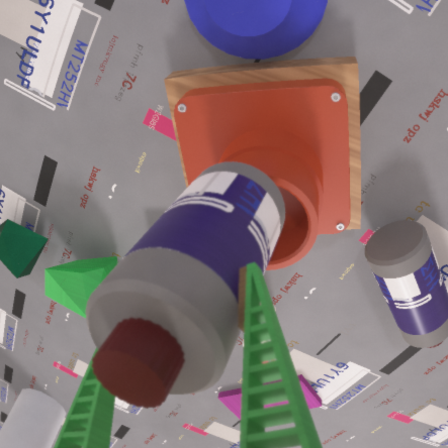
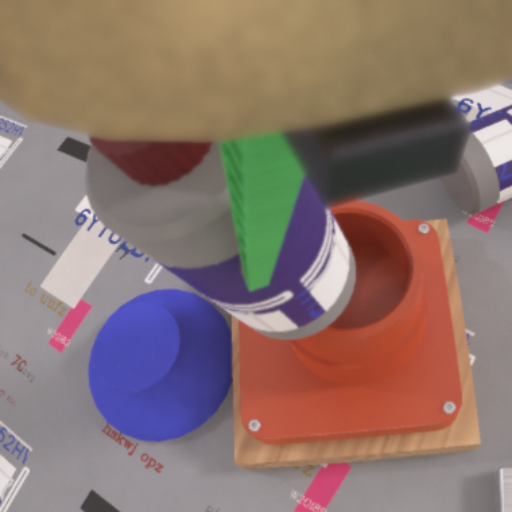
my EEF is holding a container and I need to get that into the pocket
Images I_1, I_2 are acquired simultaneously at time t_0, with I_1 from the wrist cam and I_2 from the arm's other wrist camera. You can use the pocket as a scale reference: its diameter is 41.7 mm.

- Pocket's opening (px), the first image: [259, 225]
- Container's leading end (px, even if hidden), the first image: [237, 206]
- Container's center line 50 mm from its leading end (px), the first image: [192, 276]
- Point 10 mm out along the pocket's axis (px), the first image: [256, 239]
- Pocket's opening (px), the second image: [344, 266]
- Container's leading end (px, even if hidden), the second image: [293, 278]
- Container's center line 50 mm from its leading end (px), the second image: [232, 209]
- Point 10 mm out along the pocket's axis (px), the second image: [340, 251]
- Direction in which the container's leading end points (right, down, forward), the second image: [0.30, 0.17, 0.94]
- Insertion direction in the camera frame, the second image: [0.20, 0.28, 0.94]
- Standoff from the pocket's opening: 8.3 mm
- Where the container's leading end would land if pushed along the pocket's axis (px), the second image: [298, 289]
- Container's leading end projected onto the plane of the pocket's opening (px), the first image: [240, 195]
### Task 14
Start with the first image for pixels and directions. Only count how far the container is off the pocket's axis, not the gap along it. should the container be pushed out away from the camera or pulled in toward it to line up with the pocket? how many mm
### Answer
pushed out away from the camera, 12.3 mm
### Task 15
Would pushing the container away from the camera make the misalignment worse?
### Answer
No
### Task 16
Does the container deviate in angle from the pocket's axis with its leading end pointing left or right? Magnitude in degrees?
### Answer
Right, 7.4°
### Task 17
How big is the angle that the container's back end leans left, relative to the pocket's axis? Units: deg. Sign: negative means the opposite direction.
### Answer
7.4
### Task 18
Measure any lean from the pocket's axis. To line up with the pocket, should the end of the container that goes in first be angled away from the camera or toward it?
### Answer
toward
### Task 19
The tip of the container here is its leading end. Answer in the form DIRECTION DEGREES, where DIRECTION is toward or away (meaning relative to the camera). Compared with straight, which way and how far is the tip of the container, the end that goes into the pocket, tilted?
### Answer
away 4.0
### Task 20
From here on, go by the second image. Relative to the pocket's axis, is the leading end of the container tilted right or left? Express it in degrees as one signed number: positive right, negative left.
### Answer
7.3
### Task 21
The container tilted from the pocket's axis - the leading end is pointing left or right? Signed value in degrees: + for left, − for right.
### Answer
-7.3
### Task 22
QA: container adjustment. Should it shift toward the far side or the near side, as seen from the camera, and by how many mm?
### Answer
Far side, 2.8 mm
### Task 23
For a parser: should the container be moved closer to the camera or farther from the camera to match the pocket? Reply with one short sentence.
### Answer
It should be moved farther from the camera.
